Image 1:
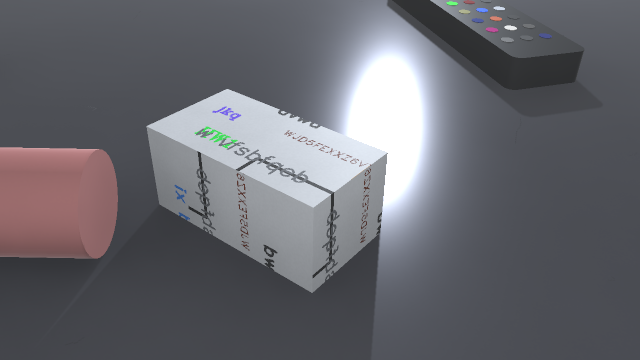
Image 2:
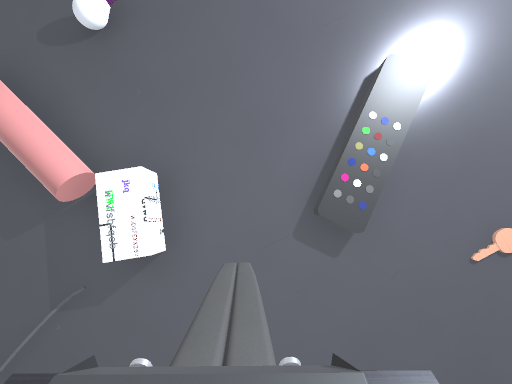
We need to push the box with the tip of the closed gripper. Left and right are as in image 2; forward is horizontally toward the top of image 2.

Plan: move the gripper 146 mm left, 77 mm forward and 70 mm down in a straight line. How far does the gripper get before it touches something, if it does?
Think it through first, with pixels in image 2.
Path of the gripper's tip: (237, 267) to (61, 149)
Height above the table: 116 mm to 47 mm
Nothing is in the way.
Answer: All the way
